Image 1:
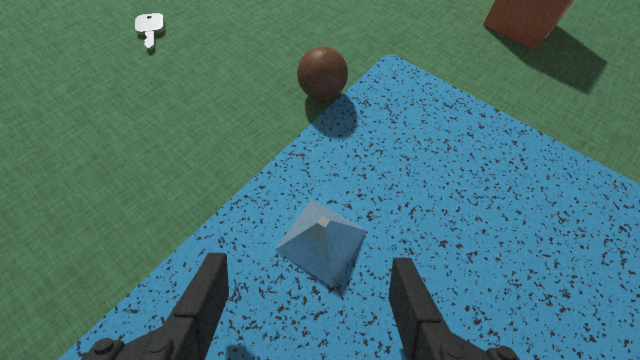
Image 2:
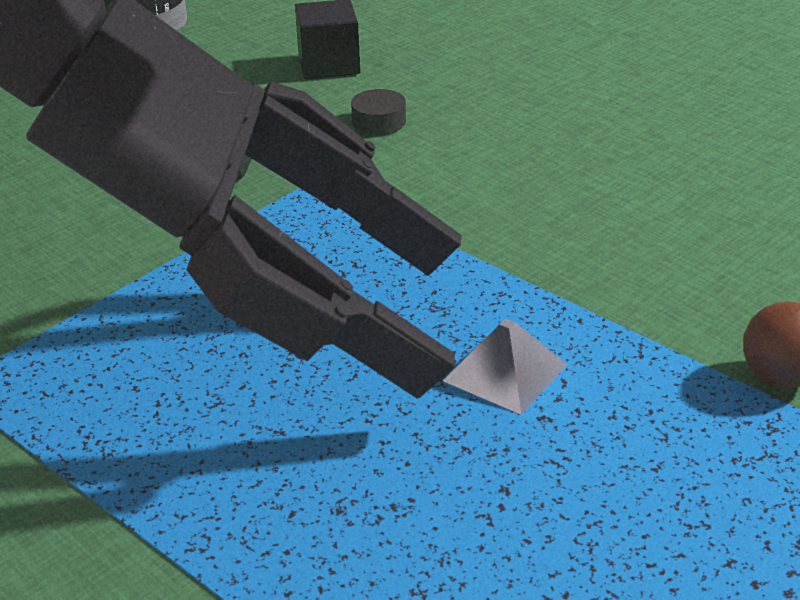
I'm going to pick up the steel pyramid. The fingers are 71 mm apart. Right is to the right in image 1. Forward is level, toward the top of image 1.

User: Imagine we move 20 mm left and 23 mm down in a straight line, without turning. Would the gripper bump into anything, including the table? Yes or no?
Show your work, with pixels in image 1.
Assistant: Path of the gripper's tip: (309, 276) to (269, 288)
Height above the table: 25 mm to 3 mm
After 23 mm, a finger hits the table at (202, 303).
Answer: Yes
